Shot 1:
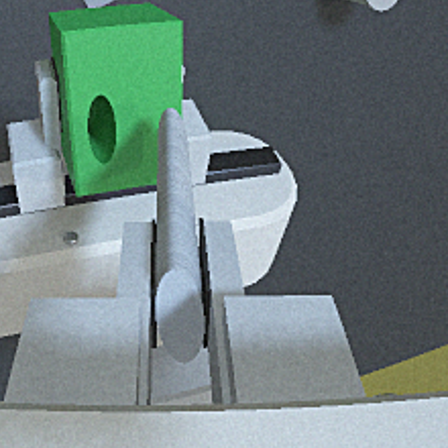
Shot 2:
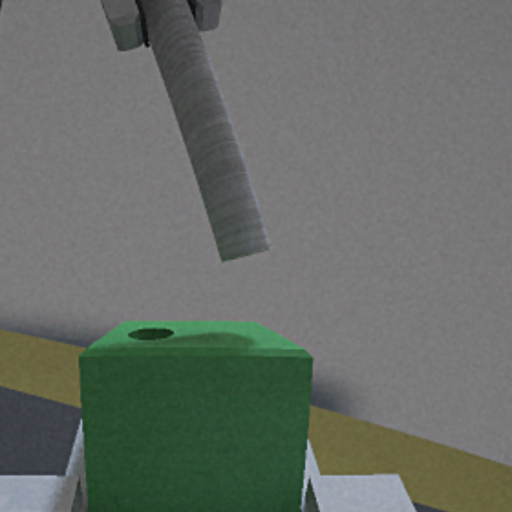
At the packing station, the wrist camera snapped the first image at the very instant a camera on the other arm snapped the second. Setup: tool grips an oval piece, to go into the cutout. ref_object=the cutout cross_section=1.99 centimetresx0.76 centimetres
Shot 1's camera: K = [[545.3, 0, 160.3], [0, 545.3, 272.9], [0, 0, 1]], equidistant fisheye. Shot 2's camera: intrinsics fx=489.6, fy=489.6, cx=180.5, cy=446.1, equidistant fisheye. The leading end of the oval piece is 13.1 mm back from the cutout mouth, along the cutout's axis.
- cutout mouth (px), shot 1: (102, 130)
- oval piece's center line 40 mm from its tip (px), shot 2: (175, 44)
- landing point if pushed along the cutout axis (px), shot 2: (243, 334)
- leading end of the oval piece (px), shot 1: (173, 144)
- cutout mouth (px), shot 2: (151, 333)
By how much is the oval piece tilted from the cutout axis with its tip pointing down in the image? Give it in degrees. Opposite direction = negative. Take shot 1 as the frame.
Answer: -1
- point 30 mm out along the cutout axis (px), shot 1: (128, 179)
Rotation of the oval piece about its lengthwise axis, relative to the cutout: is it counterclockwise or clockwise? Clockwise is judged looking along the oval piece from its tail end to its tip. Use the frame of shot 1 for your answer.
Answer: counterclockwise
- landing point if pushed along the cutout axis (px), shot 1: (158, 125)
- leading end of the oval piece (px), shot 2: (245, 255)
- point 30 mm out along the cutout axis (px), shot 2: (150, 157)
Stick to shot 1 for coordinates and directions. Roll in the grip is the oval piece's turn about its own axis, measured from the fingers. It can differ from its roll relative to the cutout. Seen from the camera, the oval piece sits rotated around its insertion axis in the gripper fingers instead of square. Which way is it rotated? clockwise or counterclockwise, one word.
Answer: counterclockwise
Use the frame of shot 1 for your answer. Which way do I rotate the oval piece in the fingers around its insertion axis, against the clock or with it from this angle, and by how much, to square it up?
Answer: With the clock, 5°
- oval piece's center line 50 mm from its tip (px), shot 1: (178, 265)
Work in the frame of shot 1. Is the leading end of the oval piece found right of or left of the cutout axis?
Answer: right
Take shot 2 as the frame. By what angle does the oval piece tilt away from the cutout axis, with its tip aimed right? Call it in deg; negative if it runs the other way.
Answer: 17
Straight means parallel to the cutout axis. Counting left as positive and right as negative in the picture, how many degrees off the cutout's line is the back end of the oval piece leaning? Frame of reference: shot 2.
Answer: 17°
